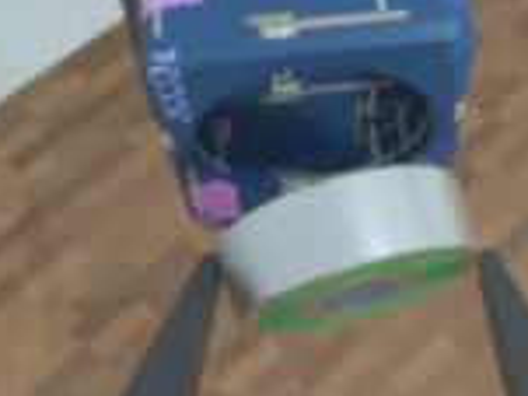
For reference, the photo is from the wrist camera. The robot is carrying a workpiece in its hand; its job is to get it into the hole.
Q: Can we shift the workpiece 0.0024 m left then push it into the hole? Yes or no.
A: No. Swing the workpiece's rear end 9° left and 9° towards the camera, pivoting on its leading end. Then make that move, and slide it straight in.
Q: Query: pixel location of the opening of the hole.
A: [313, 141]
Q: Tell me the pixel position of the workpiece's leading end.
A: [337, 220]
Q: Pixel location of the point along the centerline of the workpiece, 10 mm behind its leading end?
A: [354, 275]
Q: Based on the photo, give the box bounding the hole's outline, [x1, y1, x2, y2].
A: [192, 70, 433, 198]
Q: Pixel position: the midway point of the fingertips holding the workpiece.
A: [349, 263]
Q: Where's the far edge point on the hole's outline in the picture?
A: [321, 196]
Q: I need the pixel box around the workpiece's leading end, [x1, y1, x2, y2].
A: [215, 165, 457, 266]
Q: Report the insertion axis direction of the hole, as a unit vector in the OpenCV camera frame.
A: [-0.10, -0.91, 0.40]
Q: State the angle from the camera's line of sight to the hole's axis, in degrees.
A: 59°
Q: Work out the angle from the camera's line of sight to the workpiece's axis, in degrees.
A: 73°
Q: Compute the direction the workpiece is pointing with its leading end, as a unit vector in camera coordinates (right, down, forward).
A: [-0.27, -0.93, 0.25]
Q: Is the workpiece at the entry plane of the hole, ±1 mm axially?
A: No
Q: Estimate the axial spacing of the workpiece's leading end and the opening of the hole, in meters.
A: 0.0161 m
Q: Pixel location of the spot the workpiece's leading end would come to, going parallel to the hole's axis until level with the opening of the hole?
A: [327, 139]
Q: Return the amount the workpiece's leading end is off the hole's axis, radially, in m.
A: 0.0024 m
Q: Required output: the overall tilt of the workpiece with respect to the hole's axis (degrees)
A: 13°
